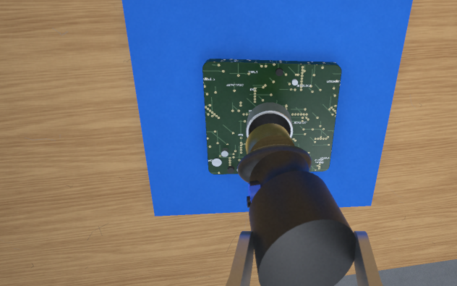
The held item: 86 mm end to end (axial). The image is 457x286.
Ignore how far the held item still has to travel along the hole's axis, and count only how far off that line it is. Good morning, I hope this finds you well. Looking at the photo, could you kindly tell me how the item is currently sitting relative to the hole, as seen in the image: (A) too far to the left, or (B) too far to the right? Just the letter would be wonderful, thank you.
A

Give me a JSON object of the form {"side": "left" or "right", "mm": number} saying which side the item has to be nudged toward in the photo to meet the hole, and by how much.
{"side": "right", "mm": 1.6}

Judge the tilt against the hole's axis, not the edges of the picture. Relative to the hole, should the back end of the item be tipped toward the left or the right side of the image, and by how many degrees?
Toward the left side, 9 degrees

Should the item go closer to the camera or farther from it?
Farther

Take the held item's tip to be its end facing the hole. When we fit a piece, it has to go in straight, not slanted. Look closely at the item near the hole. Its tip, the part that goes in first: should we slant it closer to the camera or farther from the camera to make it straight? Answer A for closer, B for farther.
A

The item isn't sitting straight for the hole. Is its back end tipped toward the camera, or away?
Toward

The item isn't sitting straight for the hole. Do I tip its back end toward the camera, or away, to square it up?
Away
